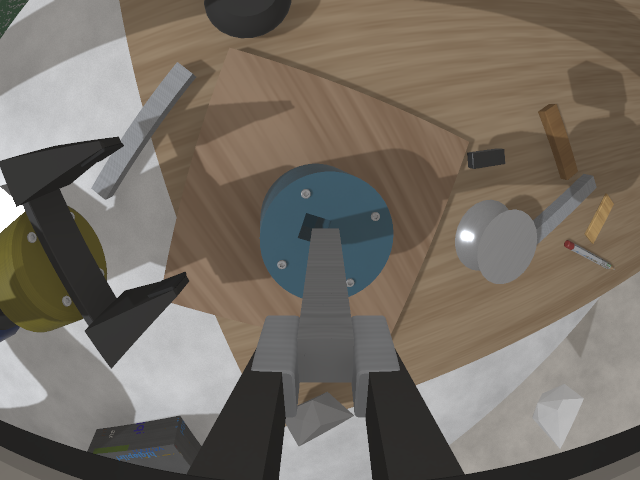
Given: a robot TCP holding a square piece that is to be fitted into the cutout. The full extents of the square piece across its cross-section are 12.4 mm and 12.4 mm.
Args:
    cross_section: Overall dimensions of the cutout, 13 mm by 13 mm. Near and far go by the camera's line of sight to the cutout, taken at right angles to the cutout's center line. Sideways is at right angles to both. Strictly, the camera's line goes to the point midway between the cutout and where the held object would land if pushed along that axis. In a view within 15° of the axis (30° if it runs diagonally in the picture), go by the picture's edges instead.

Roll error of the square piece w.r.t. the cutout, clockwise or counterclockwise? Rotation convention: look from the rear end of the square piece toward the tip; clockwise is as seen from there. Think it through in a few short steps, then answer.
Across its tip, its midline runs from [312, 241] to [338, 241]
Matched to the cutout, that would run from [313, 236] to [338, 245]
So it's rolled about 20° counterclockwise
=> counterclockwise
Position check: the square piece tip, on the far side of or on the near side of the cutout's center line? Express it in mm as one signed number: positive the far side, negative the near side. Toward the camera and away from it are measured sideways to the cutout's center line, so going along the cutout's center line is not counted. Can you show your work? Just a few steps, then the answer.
Tip at [325, 241], cutout at [314, 229]
Gap along the axis ≈ 8.3 mm
Pushed straight in, it lands at [322, 236]
Its miss has a component of 10.1 px to the far side
Scale that way ≈ 1.96 px/mm
Offset = 10.1 / 1.96 = 5.2 mm
=> 5.2
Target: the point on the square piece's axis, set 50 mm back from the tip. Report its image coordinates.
[325, 284]
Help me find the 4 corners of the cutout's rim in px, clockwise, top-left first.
[306, 212], [331, 220], [322, 245], [297, 238]
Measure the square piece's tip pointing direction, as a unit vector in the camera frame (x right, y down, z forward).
[0.00, -0.29, 0.96]
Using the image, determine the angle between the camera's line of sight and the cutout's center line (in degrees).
17 degrees
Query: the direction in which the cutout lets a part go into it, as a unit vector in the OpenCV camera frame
[-0.17, -0.29, 0.94]
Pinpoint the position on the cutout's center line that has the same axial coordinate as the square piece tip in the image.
[317, 233]
